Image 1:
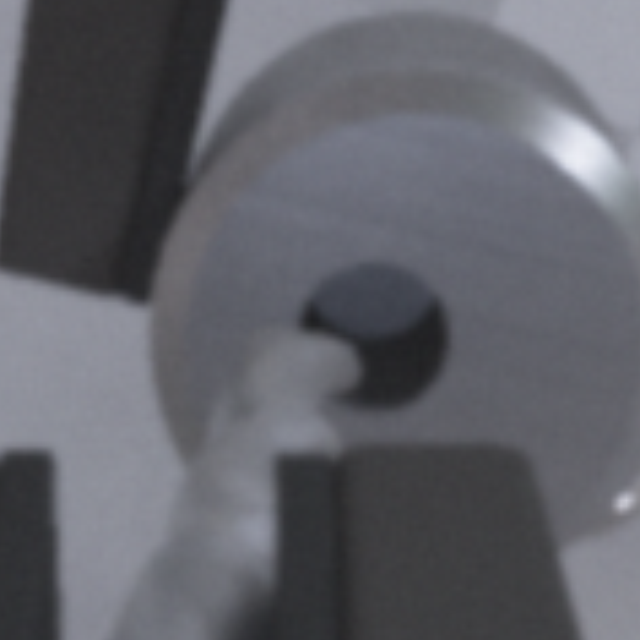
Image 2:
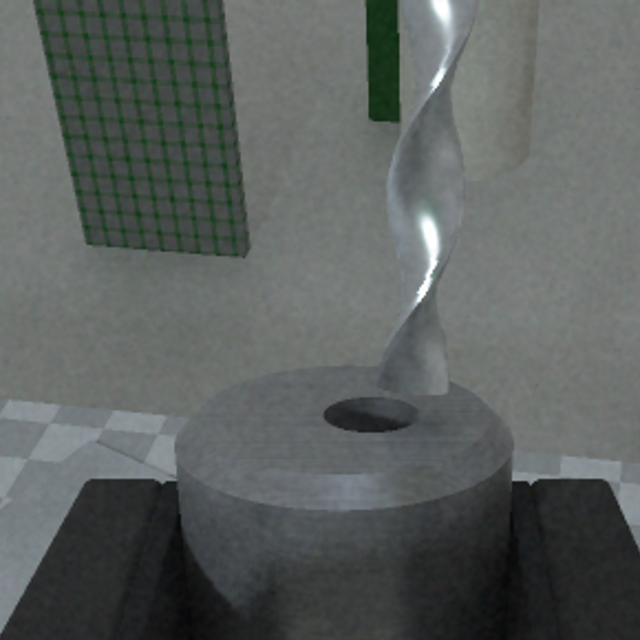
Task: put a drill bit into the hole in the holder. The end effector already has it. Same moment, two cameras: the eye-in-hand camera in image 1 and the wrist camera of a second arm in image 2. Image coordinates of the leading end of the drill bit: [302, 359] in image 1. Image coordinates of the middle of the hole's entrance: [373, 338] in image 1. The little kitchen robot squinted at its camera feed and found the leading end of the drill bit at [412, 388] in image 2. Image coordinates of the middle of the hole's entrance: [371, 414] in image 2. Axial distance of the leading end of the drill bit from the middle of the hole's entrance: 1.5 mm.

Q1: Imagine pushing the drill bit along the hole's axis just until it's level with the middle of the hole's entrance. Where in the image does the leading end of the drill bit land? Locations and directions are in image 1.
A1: [303, 352]

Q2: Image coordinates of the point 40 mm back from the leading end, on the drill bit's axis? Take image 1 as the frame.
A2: [213, 602]

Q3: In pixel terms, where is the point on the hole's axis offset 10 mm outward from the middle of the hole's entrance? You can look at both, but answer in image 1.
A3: [373, 384]

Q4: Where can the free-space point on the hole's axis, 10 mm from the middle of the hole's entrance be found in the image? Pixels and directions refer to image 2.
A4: [370, 288]

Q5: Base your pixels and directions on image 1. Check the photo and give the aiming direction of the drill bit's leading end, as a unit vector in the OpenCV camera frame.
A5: [0.12, -0.31, 0.94]

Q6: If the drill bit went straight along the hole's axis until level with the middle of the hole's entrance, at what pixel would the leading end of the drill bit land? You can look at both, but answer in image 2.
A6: [412, 407]

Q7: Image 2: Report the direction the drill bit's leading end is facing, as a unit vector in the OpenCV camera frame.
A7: [-0.06, 0.89, 0.46]

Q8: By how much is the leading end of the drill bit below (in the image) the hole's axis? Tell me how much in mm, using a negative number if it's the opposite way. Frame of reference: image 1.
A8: 0.7

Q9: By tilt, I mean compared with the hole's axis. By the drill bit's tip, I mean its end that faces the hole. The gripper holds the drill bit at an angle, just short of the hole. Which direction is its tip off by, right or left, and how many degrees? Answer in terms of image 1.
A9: Right, 3 degrees

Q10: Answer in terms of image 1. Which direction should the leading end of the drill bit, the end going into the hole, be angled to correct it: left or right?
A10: left

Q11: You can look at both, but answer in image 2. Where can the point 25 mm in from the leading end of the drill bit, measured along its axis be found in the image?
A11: [435, 44]

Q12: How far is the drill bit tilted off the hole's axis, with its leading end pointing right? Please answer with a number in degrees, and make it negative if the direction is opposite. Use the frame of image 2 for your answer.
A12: -3

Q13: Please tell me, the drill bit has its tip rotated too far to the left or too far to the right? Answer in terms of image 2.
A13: Too far to the left.

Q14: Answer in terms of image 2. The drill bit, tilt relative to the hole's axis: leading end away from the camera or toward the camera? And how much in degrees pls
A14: toward, 1 degree

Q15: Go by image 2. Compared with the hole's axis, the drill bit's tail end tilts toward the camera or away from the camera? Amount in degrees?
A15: away, 1 degree
